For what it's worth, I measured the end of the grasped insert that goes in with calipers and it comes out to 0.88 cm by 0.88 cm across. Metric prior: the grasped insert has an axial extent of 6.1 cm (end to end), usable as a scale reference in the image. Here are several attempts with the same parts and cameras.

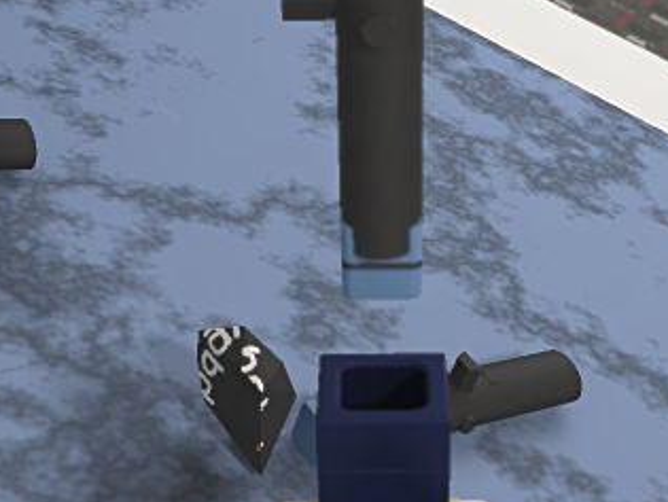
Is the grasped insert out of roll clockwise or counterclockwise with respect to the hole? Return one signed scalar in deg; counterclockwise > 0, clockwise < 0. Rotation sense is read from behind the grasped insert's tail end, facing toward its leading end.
0

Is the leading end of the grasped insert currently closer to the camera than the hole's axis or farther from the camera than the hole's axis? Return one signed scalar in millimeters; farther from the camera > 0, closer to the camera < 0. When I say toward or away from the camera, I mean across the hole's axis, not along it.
0.2

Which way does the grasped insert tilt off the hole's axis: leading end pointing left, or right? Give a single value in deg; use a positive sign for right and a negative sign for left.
0
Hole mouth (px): (382, 384)
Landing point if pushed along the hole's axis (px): (382, 384)

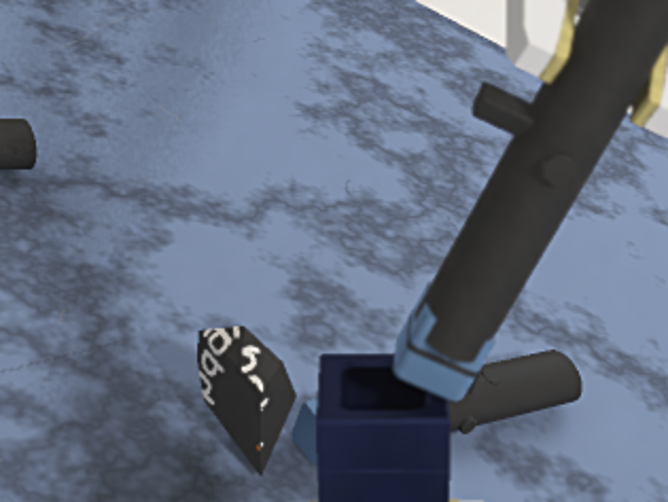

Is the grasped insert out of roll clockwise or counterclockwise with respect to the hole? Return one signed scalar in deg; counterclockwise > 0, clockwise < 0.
-4

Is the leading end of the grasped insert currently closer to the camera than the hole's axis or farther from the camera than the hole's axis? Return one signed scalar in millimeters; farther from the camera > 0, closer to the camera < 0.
-0.1

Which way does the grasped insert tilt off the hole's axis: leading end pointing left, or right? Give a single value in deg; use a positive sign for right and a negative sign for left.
-26
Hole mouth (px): (382, 384)
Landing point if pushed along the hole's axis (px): (427, 385)

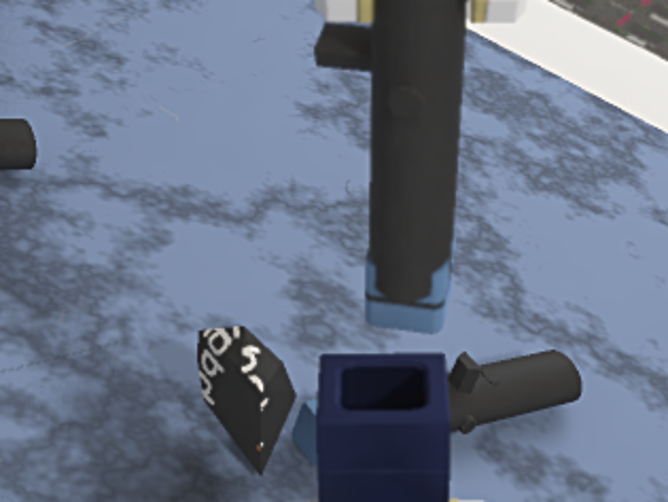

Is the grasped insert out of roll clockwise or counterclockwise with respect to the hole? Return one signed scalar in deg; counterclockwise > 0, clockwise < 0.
-11

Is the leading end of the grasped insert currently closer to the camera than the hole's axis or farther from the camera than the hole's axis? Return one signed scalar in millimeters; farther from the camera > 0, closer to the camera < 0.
-1.4

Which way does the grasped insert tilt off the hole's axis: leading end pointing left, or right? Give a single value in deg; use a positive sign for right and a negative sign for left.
-1
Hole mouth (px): (382, 384)
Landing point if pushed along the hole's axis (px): (408, 391)

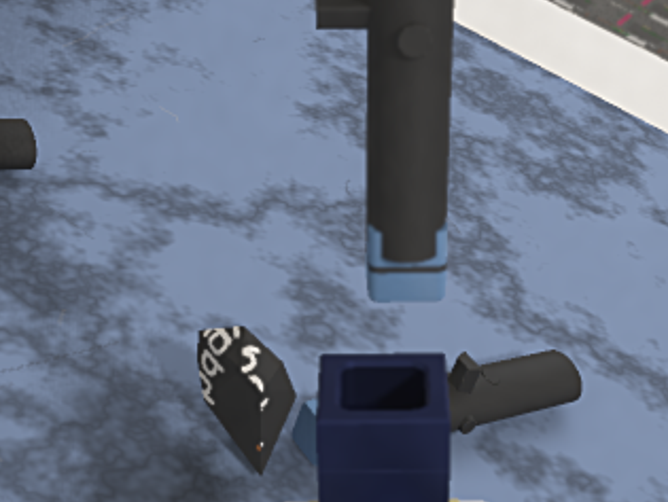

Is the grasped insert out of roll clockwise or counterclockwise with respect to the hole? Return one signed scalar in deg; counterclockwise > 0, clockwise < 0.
3

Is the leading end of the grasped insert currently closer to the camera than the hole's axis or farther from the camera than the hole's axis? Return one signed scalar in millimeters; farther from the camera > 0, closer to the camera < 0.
3.1

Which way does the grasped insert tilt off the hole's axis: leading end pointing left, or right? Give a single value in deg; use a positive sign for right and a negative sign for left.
-1
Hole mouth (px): (382, 384)
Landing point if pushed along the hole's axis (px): (404, 370)

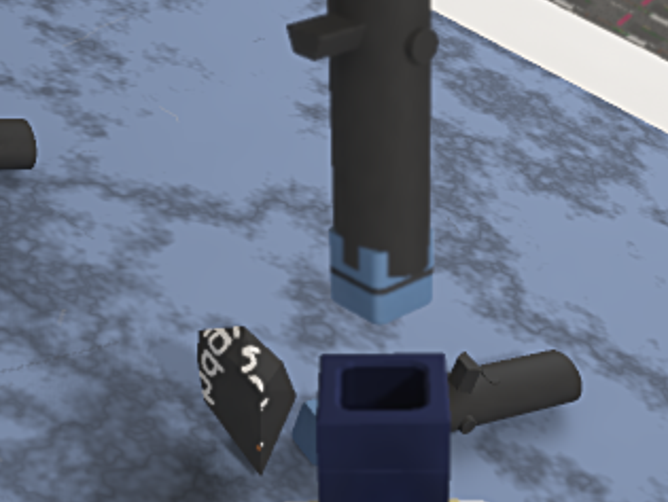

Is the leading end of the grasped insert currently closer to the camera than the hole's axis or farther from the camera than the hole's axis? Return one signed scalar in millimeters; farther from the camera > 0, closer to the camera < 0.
-1.8

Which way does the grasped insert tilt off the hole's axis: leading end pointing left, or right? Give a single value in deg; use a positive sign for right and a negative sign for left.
0
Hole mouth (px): (382, 384)
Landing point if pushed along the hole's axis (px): (382, 393)

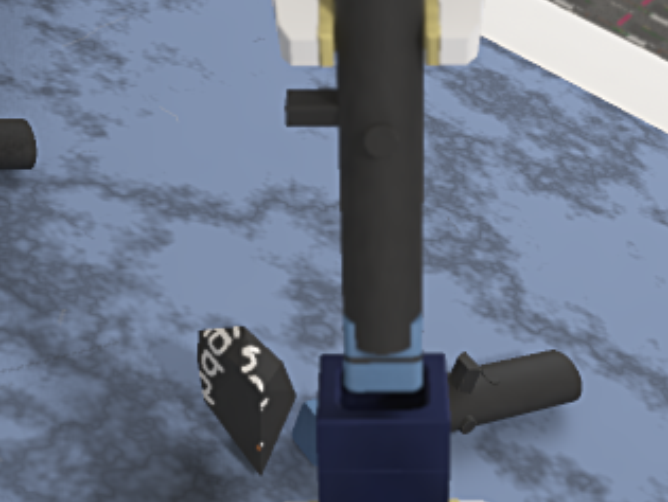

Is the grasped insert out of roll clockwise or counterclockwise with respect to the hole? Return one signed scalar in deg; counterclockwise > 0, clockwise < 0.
0

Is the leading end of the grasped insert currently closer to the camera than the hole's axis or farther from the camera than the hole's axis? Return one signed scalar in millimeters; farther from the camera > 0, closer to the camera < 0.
-1.6

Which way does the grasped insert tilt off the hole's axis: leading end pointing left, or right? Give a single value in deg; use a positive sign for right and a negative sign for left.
0
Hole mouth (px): (382, 384)
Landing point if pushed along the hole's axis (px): (383, 392)

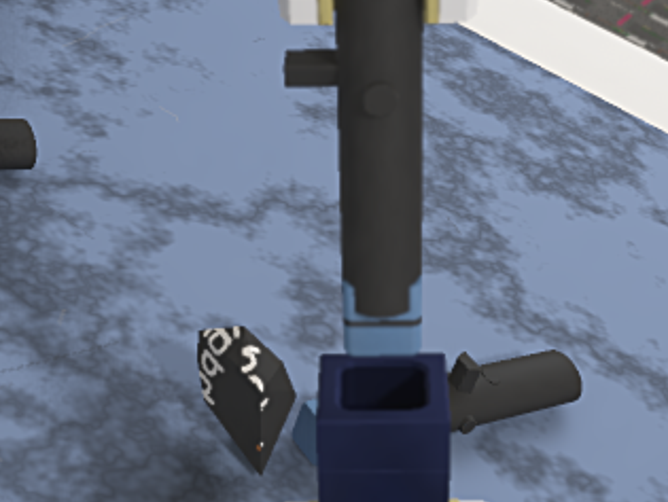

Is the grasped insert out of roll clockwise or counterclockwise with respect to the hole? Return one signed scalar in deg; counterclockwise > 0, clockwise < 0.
0

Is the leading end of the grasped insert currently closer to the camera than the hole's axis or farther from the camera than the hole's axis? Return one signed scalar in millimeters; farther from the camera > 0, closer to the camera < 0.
0.0

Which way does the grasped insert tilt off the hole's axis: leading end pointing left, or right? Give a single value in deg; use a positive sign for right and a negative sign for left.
0
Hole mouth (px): (382, 384)
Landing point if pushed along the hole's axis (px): (382, 384)

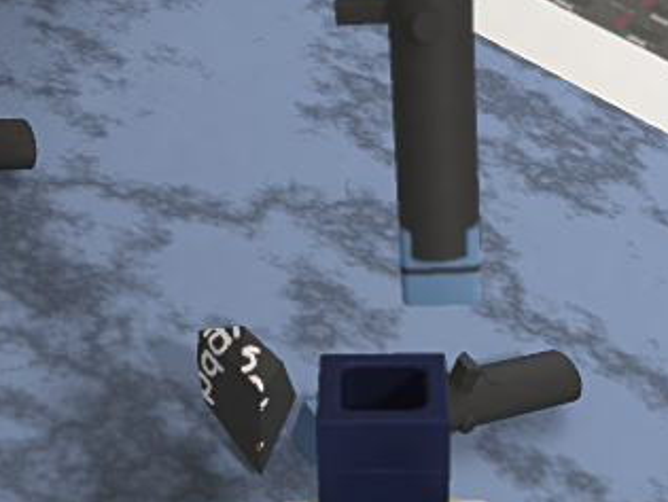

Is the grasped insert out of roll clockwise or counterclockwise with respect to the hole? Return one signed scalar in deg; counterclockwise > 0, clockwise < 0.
-3

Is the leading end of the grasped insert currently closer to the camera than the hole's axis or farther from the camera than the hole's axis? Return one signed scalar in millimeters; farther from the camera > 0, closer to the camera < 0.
0.4

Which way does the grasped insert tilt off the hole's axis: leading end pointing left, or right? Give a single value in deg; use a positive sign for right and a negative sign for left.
3
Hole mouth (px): (382, 384)
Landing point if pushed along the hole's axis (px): (440, 383)
